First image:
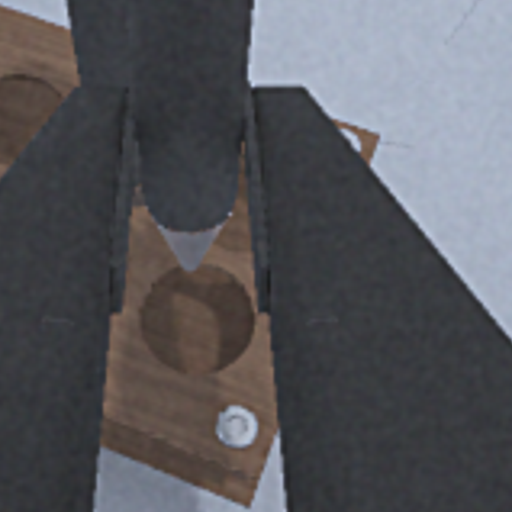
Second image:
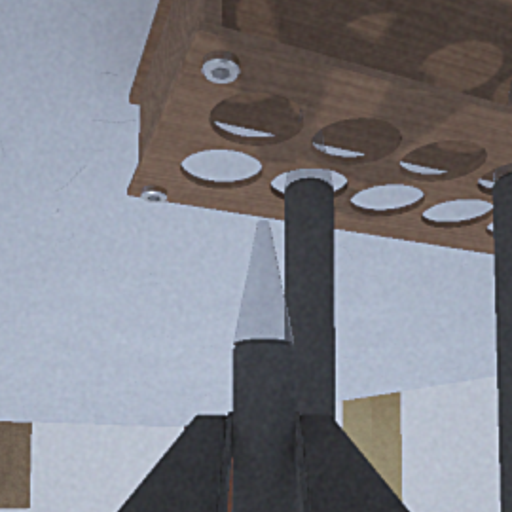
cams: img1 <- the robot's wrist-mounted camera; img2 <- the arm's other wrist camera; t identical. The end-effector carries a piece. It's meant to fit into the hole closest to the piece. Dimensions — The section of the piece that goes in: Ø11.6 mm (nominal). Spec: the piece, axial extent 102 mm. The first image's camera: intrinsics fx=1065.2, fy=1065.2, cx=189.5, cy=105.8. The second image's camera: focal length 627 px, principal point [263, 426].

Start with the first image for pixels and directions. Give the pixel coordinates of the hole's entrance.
[197, 317]
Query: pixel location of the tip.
[189, 263]
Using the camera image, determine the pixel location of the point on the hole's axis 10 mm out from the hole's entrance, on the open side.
[198, 295]
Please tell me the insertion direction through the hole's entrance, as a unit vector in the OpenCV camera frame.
[0.00, 0.50, 0.86]
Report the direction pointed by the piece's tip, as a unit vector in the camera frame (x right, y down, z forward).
[0.00, 0.51, 0.86]
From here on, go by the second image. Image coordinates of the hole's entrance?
[257, 121]
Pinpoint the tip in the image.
[263, 222]
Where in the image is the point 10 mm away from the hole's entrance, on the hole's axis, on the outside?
[257, 171]
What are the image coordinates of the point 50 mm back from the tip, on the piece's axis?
[263, 484]
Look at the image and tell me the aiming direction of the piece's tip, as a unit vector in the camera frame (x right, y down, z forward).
[0.00, -1.00, 0.06]
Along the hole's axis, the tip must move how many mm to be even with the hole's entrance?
19 mm
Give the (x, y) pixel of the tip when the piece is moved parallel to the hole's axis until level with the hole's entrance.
[263, 124]
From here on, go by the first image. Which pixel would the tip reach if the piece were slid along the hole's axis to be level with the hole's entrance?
[189, 309]
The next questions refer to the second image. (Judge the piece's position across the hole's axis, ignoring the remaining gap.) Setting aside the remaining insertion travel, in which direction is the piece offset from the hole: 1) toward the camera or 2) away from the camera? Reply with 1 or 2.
2
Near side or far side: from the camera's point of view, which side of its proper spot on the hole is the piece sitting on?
Far side
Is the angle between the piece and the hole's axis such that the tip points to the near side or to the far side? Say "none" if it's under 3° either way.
none
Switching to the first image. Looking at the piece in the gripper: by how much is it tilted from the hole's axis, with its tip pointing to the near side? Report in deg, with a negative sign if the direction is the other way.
0.2
